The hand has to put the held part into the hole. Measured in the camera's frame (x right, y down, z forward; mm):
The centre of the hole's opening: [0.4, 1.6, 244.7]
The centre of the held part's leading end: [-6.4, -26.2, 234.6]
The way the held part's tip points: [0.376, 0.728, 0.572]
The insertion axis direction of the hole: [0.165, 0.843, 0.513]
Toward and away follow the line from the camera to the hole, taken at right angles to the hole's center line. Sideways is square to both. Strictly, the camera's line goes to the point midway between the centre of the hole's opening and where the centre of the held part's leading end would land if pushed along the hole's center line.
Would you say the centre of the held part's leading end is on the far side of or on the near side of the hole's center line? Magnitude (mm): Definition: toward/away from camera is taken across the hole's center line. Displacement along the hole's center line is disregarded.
far side, 6.0 mm
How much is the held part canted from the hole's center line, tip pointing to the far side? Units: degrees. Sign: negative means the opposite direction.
+5
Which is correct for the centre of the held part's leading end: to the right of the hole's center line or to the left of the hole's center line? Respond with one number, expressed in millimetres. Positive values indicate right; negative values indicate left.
-1.3
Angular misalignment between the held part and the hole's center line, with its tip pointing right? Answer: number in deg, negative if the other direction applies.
+13
